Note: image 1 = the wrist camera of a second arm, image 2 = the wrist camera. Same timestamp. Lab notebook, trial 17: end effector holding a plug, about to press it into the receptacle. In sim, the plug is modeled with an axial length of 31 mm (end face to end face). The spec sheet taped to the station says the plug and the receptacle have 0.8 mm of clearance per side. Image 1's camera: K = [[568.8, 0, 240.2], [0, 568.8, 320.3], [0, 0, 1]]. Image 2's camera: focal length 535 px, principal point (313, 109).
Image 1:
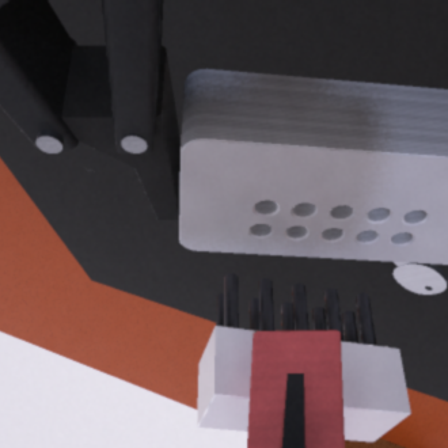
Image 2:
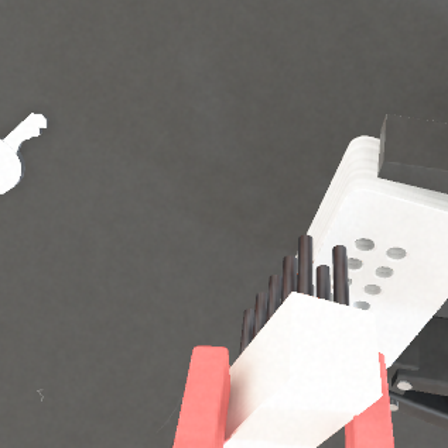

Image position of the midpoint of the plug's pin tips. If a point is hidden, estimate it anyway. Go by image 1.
(292, 296)

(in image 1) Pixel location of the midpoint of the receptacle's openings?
(336, 225)

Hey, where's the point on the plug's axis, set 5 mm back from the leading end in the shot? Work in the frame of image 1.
(294, 314)

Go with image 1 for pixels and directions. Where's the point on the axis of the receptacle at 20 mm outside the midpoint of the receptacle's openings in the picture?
(344, 307)

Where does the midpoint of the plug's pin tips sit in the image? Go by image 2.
(292, 282)

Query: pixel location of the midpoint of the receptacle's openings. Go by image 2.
(357, 287)

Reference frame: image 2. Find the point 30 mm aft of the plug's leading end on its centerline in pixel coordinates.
(286, 424)

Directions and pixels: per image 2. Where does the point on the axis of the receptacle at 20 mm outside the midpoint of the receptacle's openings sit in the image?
(354, 364)

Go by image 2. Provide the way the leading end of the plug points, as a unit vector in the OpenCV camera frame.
[0.00, -0.63, 0.77]

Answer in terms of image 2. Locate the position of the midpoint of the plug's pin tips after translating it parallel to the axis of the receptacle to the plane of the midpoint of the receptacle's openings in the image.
(296, 253)

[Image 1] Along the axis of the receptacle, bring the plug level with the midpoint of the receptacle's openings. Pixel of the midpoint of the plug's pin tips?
(291, 267)

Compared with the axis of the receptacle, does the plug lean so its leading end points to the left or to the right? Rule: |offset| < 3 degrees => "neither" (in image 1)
neither

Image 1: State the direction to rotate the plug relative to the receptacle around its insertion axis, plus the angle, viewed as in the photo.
counterclockwise, 9°

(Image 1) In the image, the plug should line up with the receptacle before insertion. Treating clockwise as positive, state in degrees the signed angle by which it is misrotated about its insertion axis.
+9°

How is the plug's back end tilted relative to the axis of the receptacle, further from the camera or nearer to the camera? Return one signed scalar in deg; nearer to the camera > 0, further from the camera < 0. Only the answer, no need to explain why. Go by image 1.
5

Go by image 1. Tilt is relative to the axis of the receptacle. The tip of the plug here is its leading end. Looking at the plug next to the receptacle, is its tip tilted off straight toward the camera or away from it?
Its tip is tilted off away from the camera.

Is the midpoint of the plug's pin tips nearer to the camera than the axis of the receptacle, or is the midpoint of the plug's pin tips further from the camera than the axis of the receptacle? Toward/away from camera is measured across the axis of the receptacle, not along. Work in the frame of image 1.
Further

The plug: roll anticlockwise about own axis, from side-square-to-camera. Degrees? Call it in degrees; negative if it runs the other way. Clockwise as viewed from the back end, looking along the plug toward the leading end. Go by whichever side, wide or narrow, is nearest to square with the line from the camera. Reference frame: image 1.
-22

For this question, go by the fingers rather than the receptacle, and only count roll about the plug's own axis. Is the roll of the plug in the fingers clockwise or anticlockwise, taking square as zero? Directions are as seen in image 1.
Clockwise

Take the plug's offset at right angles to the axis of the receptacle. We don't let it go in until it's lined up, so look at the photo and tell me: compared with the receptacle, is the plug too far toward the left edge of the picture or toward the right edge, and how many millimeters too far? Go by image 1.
Toward the left edge, 11.0 mm

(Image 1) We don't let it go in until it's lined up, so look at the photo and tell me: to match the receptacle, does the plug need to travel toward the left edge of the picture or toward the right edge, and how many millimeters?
Toward the right edge, 11.0 mm
